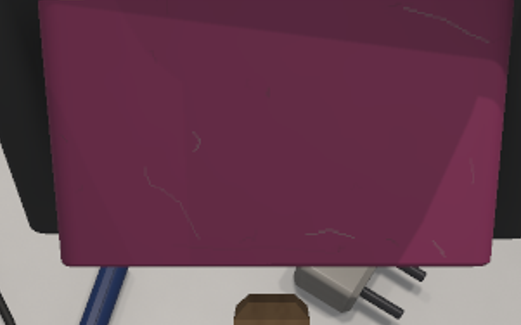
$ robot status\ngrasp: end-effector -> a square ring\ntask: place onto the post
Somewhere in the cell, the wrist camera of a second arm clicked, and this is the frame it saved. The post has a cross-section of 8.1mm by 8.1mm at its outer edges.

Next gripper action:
It's lined up and straight, so push it straight on.

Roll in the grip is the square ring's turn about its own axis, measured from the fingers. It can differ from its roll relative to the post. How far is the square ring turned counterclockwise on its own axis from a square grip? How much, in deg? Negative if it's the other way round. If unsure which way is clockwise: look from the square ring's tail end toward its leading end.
5

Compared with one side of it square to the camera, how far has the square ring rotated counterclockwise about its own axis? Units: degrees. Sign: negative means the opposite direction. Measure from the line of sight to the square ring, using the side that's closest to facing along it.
0

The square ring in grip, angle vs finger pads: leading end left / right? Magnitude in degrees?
0°

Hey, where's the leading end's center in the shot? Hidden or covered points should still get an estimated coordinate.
[275, 240]

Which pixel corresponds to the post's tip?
[271, 298]

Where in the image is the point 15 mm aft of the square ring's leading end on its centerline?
[275, 86]

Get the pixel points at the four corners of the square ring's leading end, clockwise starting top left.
[57, 267], [123, 221], [425, 220], [494, 267]

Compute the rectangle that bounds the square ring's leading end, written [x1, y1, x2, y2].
[57, 220, 494, 267]

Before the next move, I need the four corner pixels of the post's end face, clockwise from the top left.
[249, 293], [294, 293], [295, 302], [248, 302]

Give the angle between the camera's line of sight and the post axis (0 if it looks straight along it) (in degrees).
80

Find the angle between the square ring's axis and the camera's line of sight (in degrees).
83

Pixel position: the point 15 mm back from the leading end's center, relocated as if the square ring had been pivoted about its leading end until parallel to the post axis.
[275, 86]

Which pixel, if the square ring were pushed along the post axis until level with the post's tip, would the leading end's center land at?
[275, 297]

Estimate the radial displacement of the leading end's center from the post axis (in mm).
0.5
